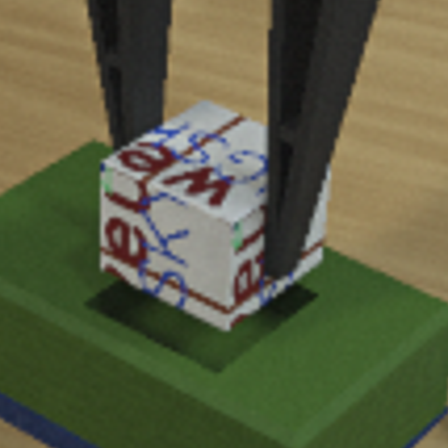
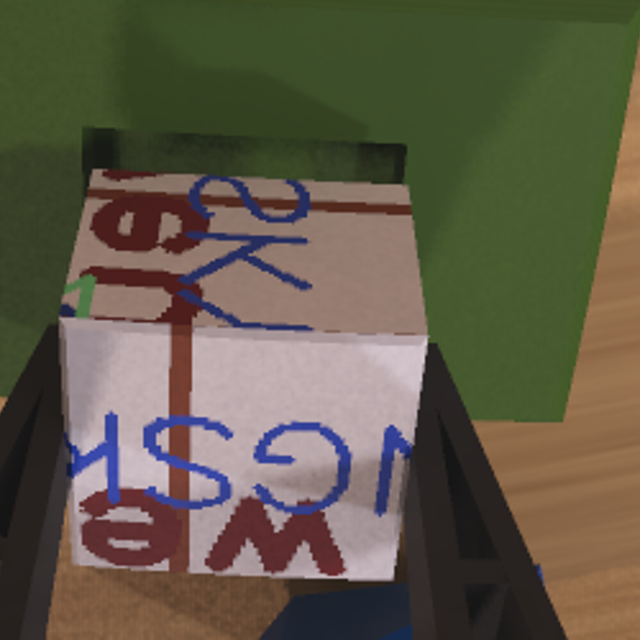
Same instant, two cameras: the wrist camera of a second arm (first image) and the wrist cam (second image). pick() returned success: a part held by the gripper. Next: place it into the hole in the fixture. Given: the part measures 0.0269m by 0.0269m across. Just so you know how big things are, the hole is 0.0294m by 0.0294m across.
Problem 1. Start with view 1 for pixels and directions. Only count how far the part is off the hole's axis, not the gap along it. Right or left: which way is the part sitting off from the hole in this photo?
right
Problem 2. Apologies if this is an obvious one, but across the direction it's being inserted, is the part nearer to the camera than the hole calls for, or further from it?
further
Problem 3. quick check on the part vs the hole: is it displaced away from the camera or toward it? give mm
away from the camera, 0.6 mm
